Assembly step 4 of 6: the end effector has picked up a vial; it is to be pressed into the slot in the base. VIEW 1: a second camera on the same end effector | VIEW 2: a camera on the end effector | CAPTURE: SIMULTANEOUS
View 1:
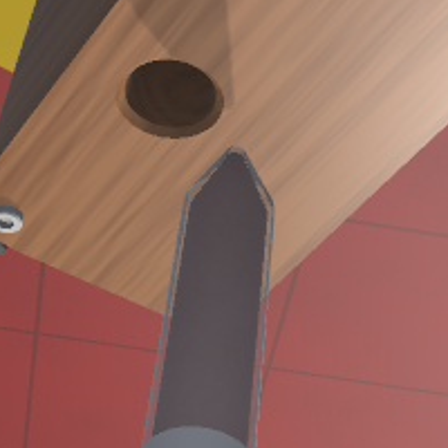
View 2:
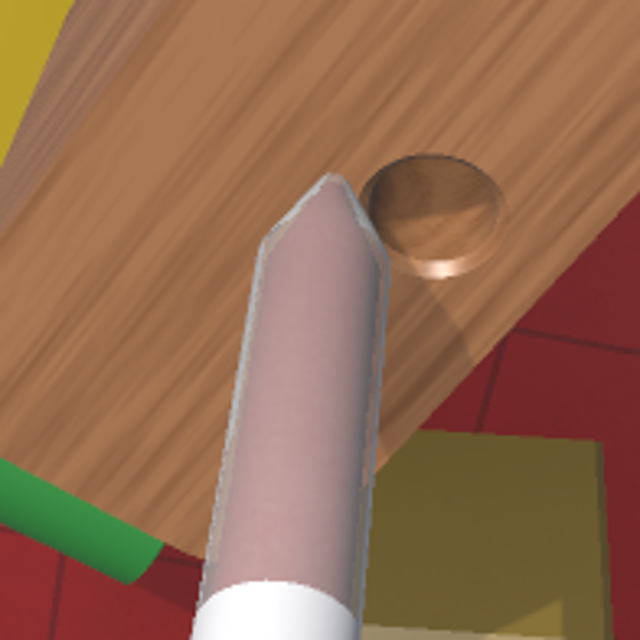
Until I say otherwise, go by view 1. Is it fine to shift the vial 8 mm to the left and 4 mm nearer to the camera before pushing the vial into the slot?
Not yet. Swing the vial's tail end 5° further from the camera, pivoting on its tip. Then make that move, and slide it straight in.
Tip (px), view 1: (235, 154)
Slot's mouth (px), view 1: (169, 99)
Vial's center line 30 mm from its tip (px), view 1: (209, 359)
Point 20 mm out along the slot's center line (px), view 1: (147, 232)
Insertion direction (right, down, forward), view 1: [0.05, -0.62, 0.79]
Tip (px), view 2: (333, 185)
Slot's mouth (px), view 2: (432, 217)
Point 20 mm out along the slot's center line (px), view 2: (420, 381)
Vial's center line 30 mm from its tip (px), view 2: (296, 483)
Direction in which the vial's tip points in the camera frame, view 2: [0.06, -0.54, 0.84]
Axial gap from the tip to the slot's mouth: 3 mm
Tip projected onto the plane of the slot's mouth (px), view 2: (337, 161)
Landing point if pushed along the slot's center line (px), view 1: (237, 133)
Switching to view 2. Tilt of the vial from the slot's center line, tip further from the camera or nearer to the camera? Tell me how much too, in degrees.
Nearer, 5°
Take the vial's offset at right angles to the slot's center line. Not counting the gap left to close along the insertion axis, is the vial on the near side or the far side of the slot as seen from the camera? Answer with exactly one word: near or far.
near
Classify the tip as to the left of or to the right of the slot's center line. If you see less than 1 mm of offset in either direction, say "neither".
Left
